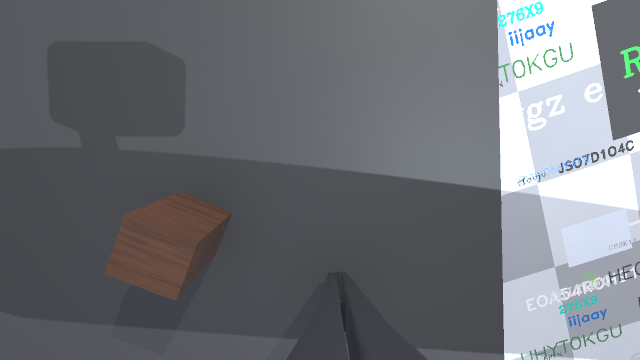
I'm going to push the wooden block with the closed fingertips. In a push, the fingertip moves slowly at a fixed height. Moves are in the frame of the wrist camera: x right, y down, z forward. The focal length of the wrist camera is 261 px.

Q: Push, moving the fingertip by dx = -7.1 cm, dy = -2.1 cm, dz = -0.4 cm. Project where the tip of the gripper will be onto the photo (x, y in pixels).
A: (206, 248)

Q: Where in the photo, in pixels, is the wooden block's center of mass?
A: (178, 238)

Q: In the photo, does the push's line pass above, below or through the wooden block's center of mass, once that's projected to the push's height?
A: Below it

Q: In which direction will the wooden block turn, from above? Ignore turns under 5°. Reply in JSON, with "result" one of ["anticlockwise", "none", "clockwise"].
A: {"result": "clockwise"}
